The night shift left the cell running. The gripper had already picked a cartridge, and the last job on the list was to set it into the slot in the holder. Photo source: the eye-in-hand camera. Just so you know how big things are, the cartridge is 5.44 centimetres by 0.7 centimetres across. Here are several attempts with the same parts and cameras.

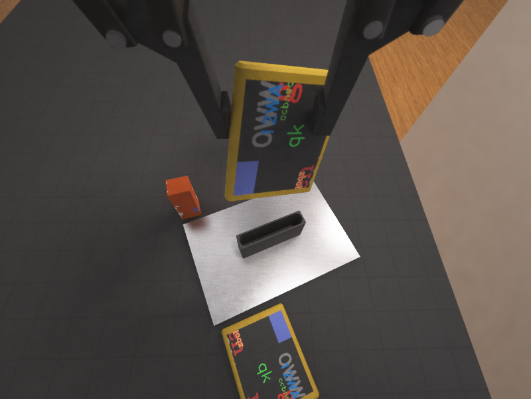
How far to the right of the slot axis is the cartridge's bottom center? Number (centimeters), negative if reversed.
-0.45

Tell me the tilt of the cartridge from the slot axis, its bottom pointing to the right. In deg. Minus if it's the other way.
-5

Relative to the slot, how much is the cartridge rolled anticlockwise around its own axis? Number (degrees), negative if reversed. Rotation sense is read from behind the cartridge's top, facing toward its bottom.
-5

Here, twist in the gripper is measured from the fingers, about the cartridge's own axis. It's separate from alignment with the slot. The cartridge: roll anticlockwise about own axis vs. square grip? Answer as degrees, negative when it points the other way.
22

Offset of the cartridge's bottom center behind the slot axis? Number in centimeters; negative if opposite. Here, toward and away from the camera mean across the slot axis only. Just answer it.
-0.53

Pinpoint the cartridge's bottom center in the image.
[269, 194]

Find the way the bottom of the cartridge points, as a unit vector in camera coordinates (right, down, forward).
[-0.16, 0.76, 0.63]

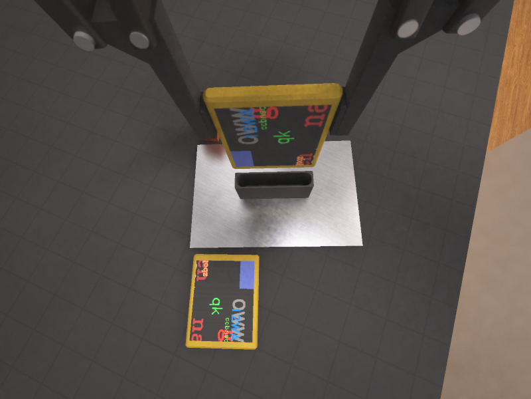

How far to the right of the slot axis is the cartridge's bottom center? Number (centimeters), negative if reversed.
0.00

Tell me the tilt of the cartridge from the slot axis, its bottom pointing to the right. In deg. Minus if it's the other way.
0

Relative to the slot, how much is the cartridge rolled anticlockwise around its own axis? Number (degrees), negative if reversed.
0

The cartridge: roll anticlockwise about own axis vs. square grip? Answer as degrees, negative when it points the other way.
0

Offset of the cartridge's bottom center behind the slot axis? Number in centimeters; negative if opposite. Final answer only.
0.00

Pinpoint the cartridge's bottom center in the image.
[273, 164]

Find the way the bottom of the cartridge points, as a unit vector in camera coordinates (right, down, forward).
[0.04, 0.27, 0.96]

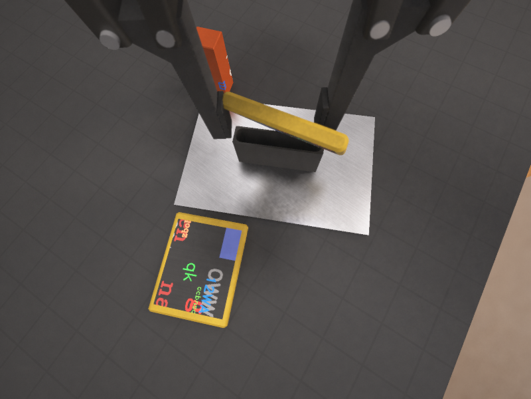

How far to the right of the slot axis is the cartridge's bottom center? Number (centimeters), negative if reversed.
1.73

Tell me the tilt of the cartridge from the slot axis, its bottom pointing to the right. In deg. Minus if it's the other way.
12

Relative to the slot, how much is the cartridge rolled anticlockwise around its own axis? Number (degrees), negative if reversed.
-17

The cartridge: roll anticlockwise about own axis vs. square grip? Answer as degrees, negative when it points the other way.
-23

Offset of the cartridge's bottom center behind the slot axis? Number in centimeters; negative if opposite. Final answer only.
0.31

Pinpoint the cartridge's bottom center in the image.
[305, 136]

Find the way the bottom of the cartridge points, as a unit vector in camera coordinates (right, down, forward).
[0.30, -0.15, 0.94]

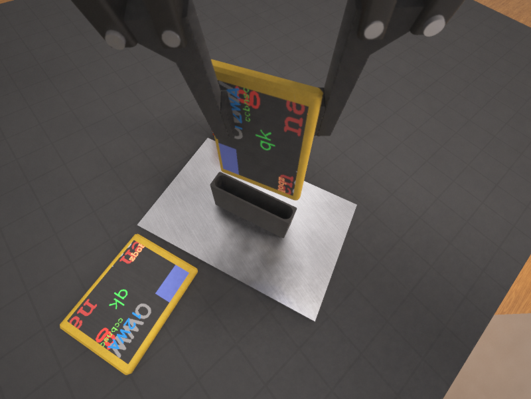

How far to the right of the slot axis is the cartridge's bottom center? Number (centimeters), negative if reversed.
0.38

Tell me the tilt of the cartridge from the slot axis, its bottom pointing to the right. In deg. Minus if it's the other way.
3

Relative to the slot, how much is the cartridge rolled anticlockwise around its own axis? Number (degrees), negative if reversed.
0

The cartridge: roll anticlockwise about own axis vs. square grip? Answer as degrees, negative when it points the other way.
-26

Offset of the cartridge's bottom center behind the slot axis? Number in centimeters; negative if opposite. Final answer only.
0.23

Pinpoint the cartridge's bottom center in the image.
[259, 183]

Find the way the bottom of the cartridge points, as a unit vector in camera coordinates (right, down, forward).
[-0.01, 0.58, 0.81]

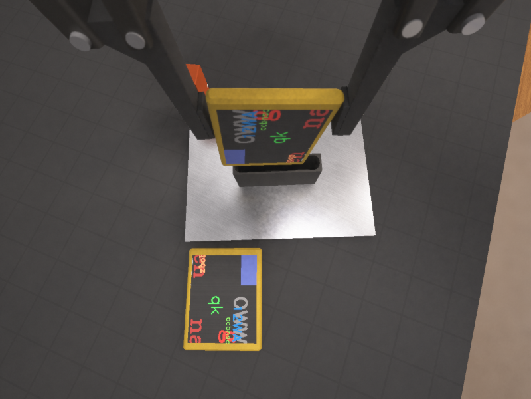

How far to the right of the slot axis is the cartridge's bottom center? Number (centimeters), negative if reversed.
-0.88

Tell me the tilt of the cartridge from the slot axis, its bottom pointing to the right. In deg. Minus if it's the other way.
-7

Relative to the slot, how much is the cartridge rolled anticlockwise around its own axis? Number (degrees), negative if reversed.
2

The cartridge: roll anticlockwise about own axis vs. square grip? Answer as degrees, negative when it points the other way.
3

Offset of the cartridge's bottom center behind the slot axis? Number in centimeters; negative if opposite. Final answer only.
0.04

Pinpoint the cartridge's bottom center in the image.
[263, 160]

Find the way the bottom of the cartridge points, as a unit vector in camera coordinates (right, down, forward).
[-0.09, 0.22, 0.97]

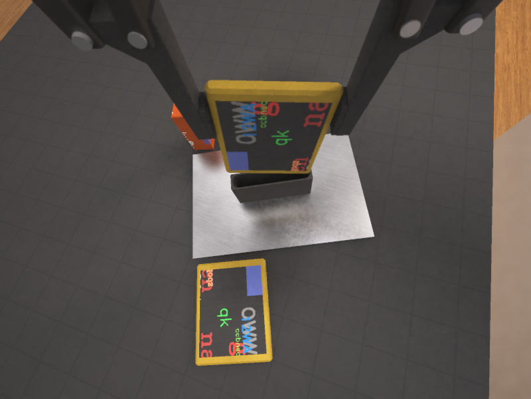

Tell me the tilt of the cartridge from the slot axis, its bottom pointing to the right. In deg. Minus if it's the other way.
-8

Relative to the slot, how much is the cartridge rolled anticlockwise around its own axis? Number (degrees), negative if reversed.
-6

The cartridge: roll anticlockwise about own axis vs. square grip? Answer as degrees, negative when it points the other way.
0

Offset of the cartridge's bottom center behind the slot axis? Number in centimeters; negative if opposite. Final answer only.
-0.49

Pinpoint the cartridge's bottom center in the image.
[268, 169]

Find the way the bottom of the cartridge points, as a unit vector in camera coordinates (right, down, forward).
[-0.03, 0.36, 0.93]
